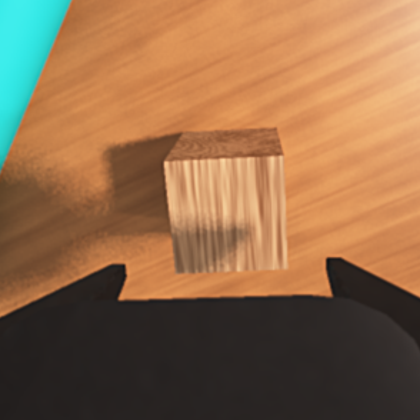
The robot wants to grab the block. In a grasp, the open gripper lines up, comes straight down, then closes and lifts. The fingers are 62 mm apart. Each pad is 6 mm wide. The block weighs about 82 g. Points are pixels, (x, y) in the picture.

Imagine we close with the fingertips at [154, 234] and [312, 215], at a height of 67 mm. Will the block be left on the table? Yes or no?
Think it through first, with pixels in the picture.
Way in: clear.
Between the pads: nothing. They close 2 mm short of it.
Answer: Yes
